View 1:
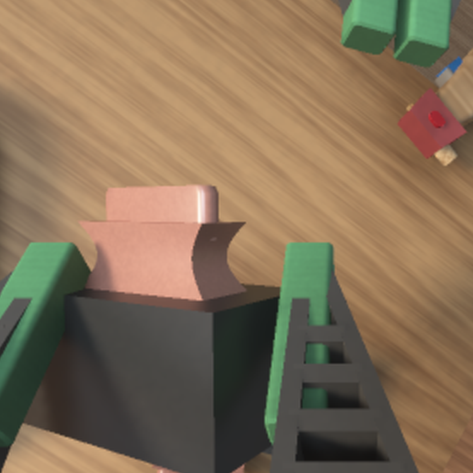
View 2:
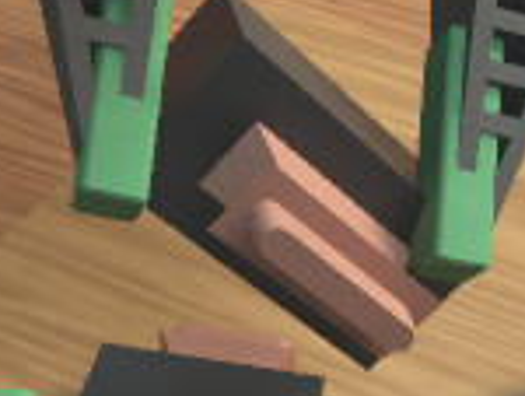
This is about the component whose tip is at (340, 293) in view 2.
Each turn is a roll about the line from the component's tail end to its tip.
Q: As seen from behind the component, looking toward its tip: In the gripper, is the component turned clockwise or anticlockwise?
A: anticlockwise
